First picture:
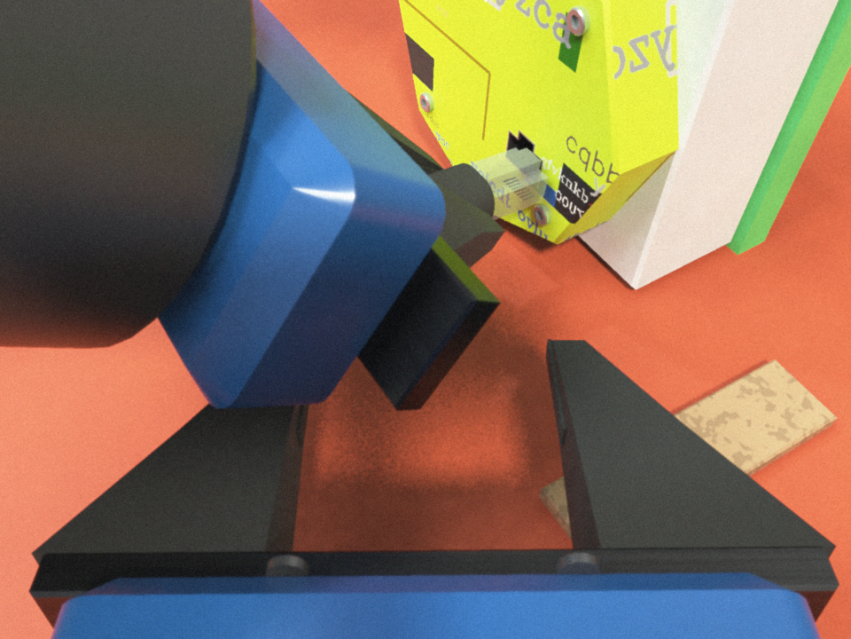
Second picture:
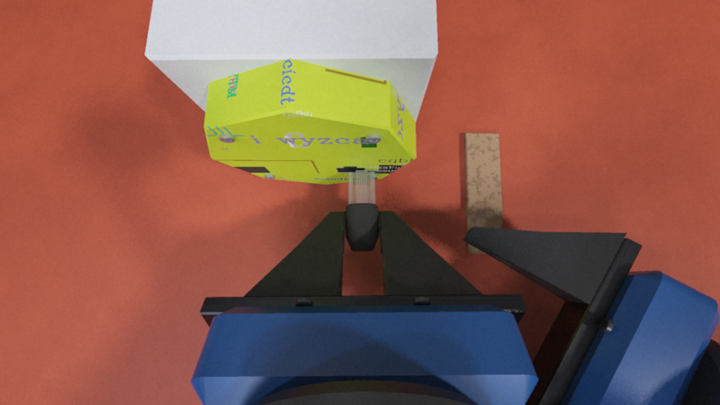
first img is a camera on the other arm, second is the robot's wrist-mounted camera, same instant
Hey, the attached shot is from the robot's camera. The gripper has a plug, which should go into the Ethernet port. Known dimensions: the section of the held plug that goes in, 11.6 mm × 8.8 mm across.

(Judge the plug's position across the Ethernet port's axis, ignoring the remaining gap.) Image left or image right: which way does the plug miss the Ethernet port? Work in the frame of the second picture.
Image right

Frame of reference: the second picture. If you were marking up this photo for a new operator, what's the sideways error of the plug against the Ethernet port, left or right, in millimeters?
Right, 4.8 mm

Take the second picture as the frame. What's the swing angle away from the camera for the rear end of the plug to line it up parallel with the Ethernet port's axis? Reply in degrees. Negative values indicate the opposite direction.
4

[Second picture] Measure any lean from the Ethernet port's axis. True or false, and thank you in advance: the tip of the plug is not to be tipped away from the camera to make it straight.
True

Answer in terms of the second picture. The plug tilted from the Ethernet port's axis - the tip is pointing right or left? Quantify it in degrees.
left, 1°
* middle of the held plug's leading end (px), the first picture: (529, 174)
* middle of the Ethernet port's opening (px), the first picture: (523, 158)
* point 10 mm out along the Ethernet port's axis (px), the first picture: (487, 173)
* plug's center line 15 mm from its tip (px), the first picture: (475, 194)
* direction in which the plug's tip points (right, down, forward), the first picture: [0.83, -0.36, 0.43]
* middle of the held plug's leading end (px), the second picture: (361, 174)
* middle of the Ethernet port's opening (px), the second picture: (351, 170)
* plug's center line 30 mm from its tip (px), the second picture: (362, 240)
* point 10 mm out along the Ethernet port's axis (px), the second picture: (350, 191)
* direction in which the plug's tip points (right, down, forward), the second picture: [-0.01, -0.96, 0.27]
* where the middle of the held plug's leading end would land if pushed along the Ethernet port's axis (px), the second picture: (361, 170)
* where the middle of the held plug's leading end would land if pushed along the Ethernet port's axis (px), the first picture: (536, 171)
